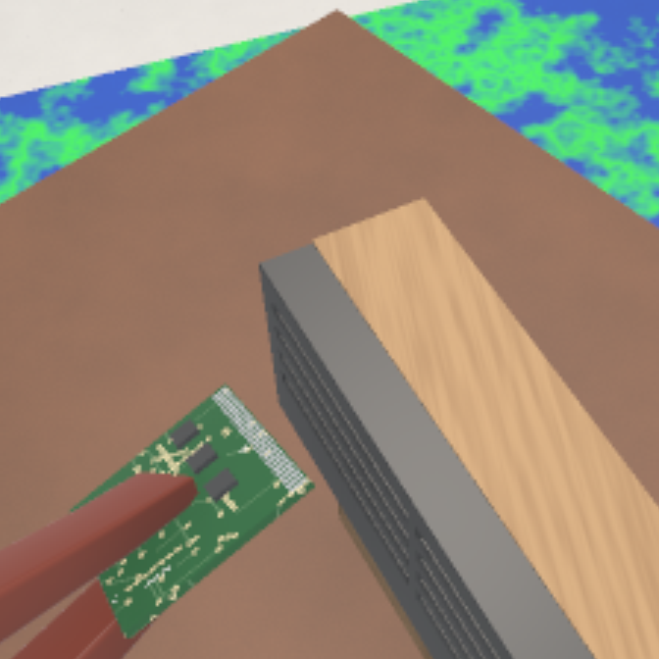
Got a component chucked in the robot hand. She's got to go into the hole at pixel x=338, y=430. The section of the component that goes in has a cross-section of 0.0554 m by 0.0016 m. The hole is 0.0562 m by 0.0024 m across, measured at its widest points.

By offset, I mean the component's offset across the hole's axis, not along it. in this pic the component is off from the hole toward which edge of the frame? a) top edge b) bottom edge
a
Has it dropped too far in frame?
No
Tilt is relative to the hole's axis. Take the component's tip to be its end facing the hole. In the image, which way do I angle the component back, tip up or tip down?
Tip down
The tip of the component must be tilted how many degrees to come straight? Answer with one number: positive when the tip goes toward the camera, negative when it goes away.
-10°
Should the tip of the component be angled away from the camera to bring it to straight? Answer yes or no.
yes
